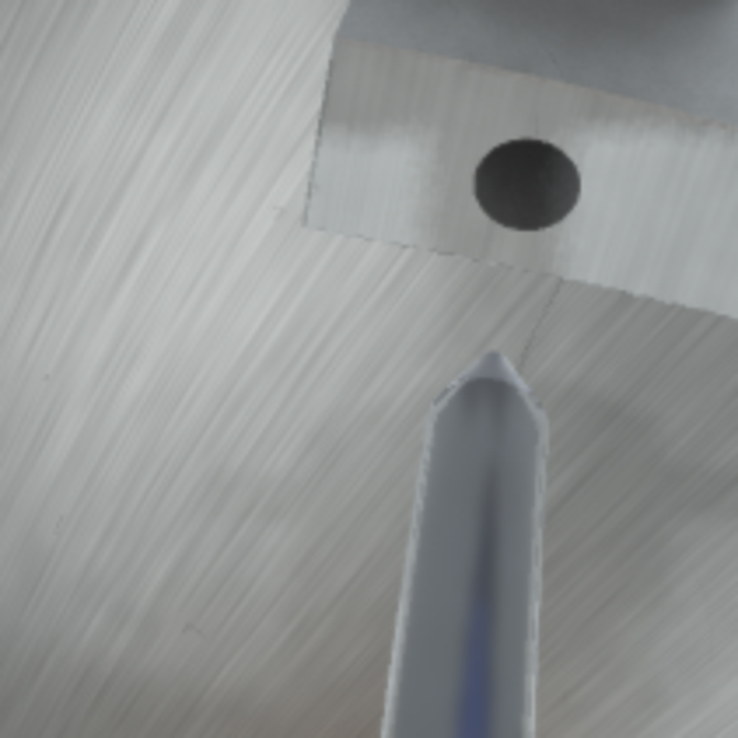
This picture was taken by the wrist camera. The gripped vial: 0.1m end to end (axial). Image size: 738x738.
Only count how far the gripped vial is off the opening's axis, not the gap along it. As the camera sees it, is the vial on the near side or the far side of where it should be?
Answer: the near side
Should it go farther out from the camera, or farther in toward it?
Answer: Farther out from the camera, 4.5 mm.
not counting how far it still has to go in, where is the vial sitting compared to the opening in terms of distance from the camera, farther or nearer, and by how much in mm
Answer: nearer, 4.5 mm
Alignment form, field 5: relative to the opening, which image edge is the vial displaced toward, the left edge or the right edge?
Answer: Left edge
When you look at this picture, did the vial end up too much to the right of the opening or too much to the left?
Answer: left
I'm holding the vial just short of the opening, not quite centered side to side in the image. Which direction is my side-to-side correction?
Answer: Rightward.
